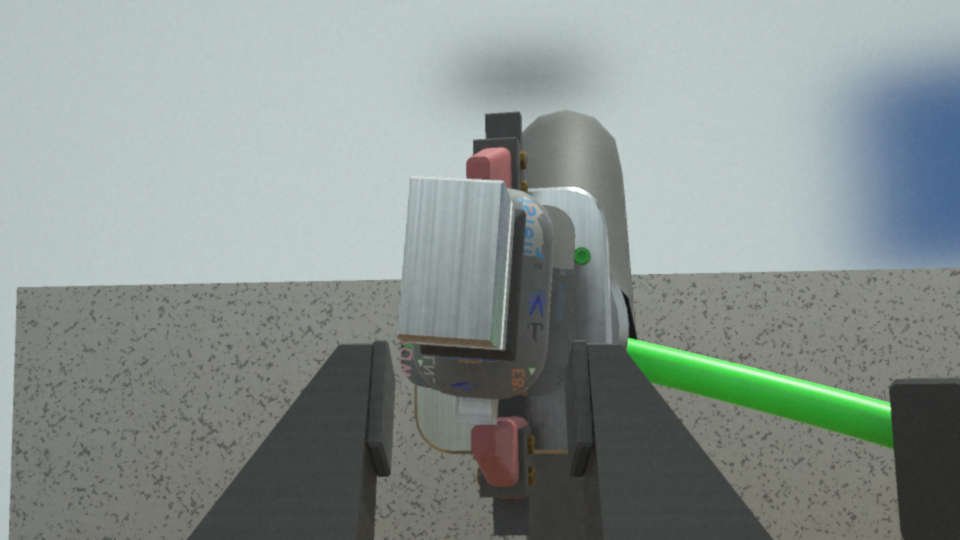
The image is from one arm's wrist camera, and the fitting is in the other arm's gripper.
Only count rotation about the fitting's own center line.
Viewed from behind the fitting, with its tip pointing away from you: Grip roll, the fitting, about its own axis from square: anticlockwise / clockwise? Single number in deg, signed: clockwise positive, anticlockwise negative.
-5
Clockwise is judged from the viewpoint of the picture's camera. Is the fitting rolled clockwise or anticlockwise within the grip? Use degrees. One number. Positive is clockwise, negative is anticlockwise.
5
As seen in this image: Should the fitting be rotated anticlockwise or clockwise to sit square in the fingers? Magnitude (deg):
anticlockwise, 5 degrees
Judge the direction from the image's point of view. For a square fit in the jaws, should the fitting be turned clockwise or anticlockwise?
anticlockwise
